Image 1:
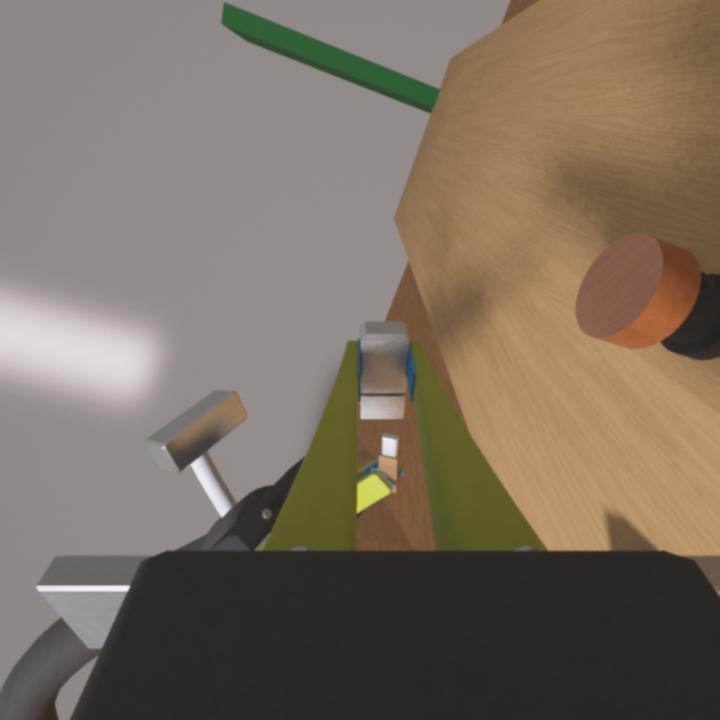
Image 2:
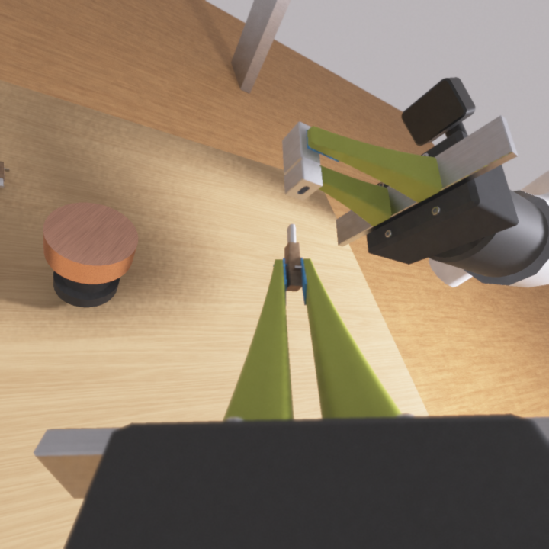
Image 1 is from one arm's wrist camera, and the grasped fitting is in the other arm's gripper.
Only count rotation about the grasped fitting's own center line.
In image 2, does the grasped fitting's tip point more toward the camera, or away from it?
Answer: away
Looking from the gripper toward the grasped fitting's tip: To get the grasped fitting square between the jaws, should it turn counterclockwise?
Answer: yes
